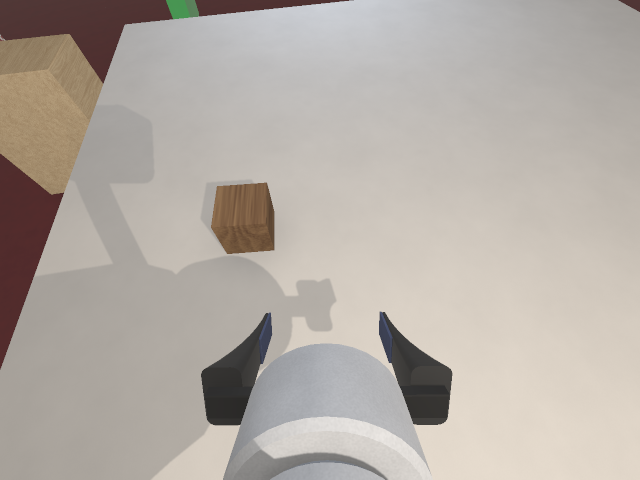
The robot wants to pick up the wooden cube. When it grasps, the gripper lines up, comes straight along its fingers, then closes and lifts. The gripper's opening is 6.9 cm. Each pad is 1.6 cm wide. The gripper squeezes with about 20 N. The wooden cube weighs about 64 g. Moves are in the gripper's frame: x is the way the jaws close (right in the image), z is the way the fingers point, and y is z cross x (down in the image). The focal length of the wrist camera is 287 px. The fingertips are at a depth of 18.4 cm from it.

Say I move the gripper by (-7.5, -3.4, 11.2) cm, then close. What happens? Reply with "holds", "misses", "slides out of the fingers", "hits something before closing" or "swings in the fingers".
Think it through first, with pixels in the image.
Open fingertips: (214, 236) and (283, 235)
Their height above the table: 1.0 cm
Way in: clear.
The fingers overlap it by 3.0 cm from their tips.
Width at the pads: 4.8 cm
Once gripped, the pads press on it head-on.
Weight: about 64 g
Center of mass: (246, 219)
The pads can hold that.
Answer: holds

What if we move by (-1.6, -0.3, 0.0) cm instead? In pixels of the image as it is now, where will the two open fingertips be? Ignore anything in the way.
(247, 319) and (354, 318)

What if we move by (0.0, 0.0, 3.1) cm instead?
(278, 302) and (371, 301)

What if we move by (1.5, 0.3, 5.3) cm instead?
(301, 293) and (385, 292)
